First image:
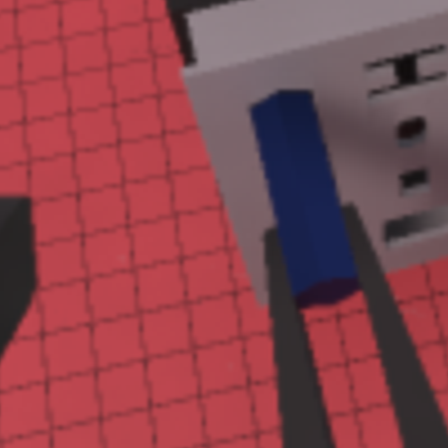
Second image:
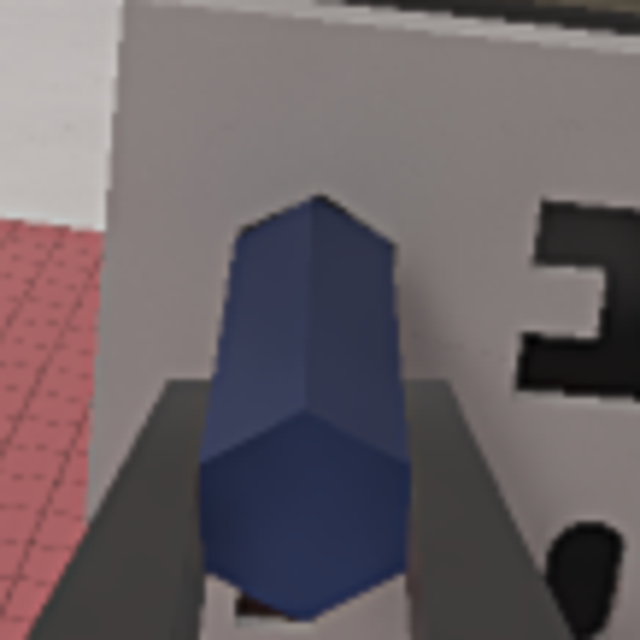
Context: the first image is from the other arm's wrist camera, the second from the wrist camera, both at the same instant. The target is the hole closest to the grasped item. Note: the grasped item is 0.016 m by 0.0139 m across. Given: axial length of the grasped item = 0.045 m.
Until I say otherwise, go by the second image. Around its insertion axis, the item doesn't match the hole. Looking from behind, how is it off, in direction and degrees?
Counter-clockwise by 6.2°
